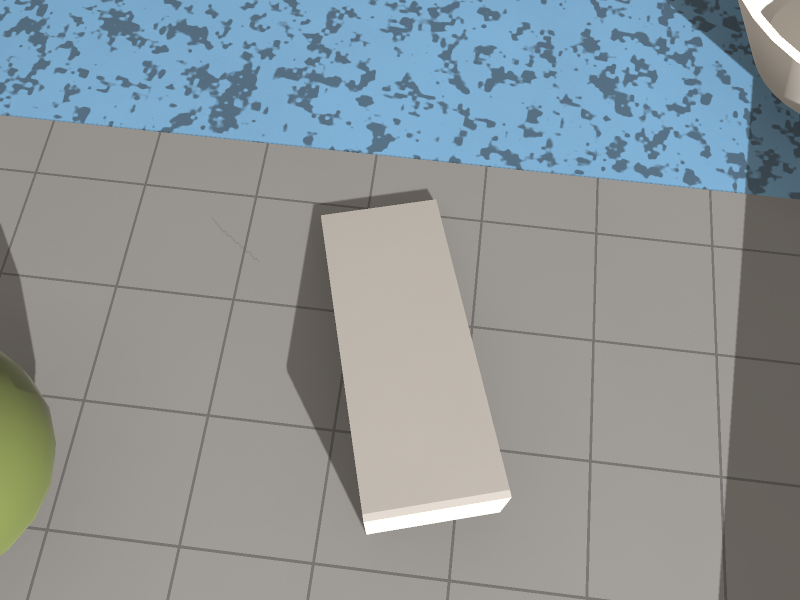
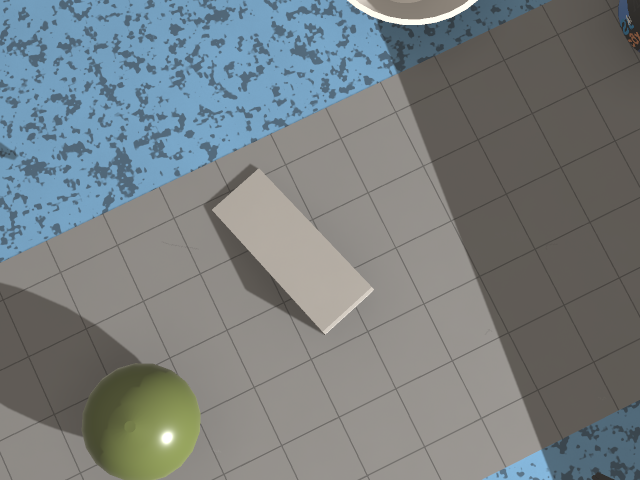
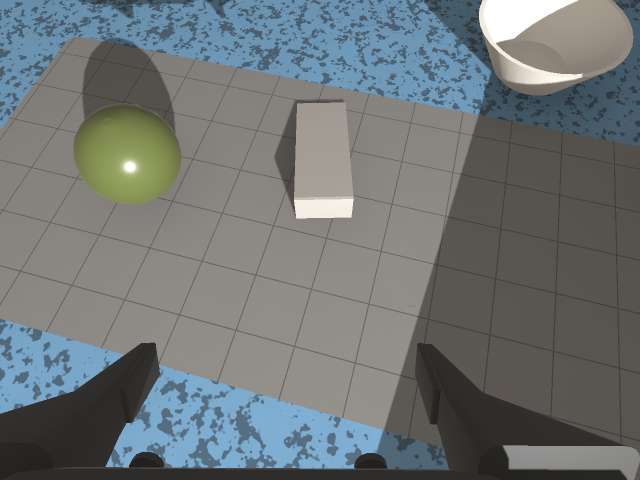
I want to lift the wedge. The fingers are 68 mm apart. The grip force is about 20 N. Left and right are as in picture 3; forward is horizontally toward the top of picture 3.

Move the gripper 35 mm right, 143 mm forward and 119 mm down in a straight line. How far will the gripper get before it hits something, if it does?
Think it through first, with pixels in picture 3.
Path of the gripper's tip: (286, 358) to (361, 170)
Height above the table: 156 mm to 36 mm
Nothing is in the way.
Answer: All the way
